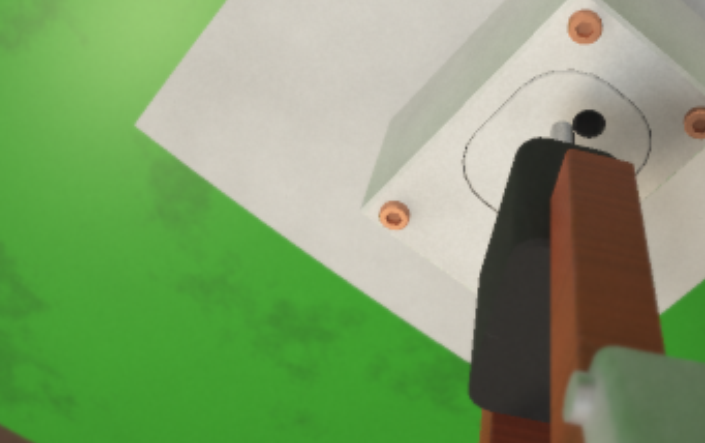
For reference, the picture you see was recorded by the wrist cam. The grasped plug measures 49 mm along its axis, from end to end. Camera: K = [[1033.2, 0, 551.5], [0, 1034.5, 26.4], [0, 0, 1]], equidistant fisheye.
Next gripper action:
Swing the grasped plug's tail end 2° left and 3° away from the camera, pivoting on its leading end. Turn it 26° clockwise, as seen from its tail end. Move the grasped plug 1.2 mm right and 1.0 mm away from the camera. Then guide it straight in.
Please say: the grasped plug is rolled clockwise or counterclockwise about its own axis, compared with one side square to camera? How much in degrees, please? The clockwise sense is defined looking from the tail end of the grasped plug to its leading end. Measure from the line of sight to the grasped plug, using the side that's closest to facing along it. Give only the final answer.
15° clockwise
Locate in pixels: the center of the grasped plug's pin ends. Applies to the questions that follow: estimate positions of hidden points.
[548, 173]
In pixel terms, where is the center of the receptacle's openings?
[556, 155]
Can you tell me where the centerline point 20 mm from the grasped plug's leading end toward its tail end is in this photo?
[548, 232]
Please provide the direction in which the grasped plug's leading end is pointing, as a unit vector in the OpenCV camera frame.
[0.00, -0.38, 0.92]
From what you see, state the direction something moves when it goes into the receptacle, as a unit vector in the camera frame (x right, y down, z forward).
[0.04, -0.42, 0.90]
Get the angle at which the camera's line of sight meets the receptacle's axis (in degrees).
32
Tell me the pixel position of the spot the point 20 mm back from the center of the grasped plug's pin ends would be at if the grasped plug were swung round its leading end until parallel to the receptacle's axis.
[543, 237]
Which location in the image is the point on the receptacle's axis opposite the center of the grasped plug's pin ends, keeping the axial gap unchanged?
[554, 178]
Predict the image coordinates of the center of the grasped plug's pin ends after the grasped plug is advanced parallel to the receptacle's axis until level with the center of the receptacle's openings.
[550, 150]
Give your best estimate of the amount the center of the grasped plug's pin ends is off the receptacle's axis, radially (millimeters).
1.5
